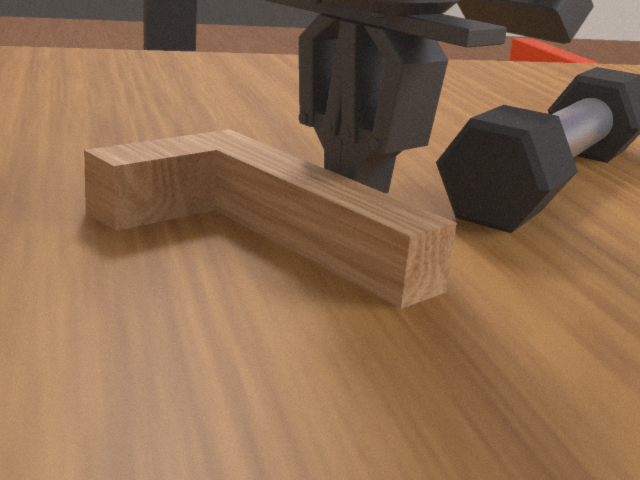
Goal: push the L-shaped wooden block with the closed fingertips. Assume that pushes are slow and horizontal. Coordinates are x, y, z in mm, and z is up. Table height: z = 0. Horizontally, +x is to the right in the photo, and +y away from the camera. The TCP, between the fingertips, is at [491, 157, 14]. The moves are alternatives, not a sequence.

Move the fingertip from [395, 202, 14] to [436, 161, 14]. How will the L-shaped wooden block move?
It slides along with almost no turn.

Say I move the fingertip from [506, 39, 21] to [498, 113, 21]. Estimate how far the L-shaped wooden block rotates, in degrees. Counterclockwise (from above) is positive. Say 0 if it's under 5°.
17

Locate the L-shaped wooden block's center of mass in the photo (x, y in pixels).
[262, 199]

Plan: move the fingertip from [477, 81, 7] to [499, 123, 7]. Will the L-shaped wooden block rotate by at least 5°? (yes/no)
yes

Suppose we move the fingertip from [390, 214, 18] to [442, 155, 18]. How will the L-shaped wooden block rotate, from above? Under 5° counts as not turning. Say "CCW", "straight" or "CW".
straight

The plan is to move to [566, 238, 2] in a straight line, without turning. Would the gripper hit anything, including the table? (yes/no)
yes

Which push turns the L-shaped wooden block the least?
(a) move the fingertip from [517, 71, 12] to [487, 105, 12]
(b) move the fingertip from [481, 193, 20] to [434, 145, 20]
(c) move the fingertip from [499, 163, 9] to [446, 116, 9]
(a)

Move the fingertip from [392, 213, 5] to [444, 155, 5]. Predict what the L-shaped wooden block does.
It slides along with almost no turn.

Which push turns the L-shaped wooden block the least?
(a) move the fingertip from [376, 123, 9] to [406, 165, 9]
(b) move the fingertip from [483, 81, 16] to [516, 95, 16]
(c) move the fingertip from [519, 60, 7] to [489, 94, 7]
(c)
